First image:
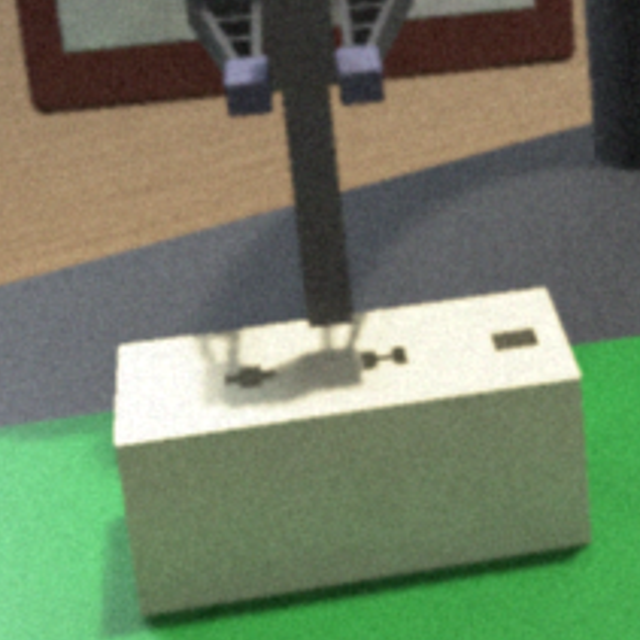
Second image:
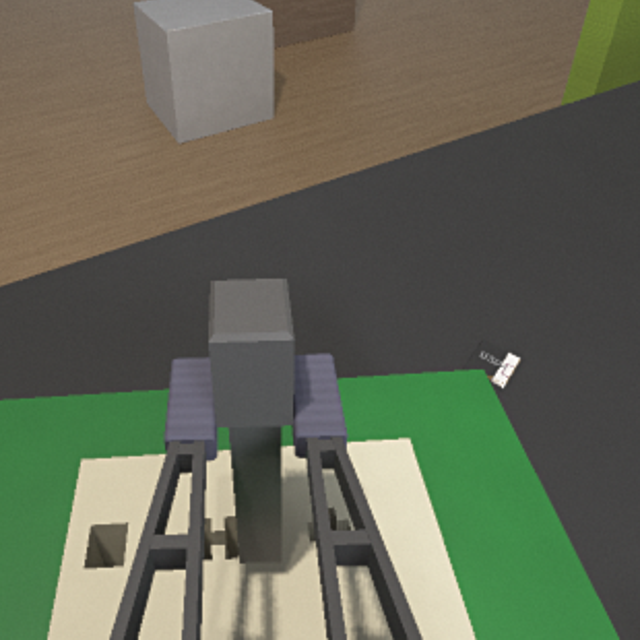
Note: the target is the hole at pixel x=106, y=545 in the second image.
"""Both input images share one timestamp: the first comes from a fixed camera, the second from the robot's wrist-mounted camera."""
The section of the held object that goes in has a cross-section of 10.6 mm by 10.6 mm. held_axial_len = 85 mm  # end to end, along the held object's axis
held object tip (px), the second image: (259, 539)
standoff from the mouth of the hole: 9.8 mm
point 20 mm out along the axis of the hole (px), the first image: (508, 262)
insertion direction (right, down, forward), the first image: [0.04, 0.95, 0.32]

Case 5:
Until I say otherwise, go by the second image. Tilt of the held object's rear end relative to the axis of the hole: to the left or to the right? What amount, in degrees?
0°

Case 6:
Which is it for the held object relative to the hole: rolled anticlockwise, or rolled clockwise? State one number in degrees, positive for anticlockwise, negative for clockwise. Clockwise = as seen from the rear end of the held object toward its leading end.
-2

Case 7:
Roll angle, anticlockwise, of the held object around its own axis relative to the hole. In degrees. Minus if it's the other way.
-2
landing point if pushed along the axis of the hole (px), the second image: (260, 557)
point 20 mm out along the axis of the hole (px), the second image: (94, 506)

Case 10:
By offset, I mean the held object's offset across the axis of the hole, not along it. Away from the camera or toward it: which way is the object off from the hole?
toward

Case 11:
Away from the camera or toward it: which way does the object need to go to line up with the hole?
away
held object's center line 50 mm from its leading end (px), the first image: (308, 117)
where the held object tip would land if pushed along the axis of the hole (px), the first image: (334, 354)
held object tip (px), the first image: (330, 317)
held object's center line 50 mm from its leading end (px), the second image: (254, 422)
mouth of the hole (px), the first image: (514, 339)

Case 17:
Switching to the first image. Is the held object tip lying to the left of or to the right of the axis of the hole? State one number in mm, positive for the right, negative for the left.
-42.4
